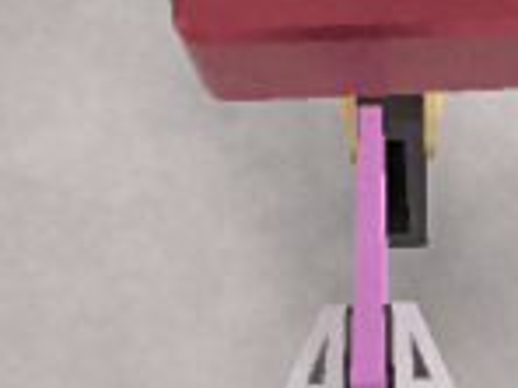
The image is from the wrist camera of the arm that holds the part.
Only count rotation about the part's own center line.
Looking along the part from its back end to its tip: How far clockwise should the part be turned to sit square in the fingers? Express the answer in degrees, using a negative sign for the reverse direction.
0
